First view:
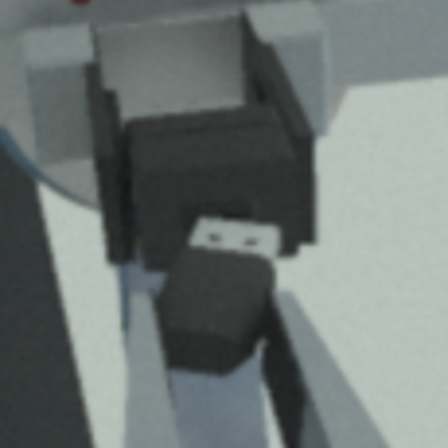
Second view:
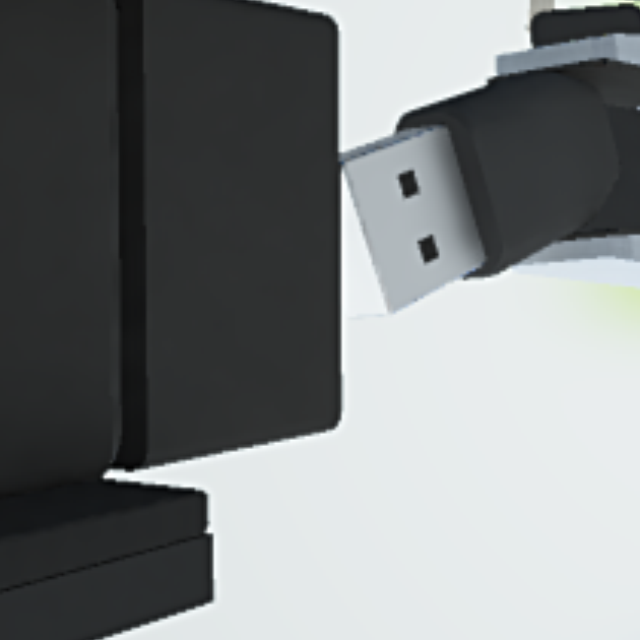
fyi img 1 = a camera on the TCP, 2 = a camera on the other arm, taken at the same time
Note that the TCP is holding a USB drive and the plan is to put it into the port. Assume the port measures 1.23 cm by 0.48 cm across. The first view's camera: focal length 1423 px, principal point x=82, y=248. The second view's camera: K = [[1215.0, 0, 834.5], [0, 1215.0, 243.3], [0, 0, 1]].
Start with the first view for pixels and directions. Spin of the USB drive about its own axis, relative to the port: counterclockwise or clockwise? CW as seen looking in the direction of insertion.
clockwise
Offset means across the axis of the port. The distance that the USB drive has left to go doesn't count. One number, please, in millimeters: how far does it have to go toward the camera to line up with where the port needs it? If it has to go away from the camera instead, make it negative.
-3 mm
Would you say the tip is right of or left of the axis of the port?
right
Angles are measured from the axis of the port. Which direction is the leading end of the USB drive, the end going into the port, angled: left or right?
right
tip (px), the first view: x=238, y=235
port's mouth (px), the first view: x=218, y=216
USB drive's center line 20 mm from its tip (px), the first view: x=214, y=302
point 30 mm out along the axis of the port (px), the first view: x=247, y=314
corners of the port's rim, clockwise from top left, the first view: x=179, y=207, x=256, y=199, x=258, y=225, x=181, y=234
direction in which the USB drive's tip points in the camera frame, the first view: [0.26, -0.47, 0.84]
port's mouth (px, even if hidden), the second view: x=232, y=223
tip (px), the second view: x=344, y=242
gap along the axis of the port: 12 mm
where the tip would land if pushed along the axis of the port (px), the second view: x=197, y=245
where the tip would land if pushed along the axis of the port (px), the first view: x=227, y=198
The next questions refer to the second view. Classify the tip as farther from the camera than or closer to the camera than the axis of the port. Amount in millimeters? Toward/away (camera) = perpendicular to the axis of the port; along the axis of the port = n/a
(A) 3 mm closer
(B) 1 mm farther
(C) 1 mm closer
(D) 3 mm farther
D
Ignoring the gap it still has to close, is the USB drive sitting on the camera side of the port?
No
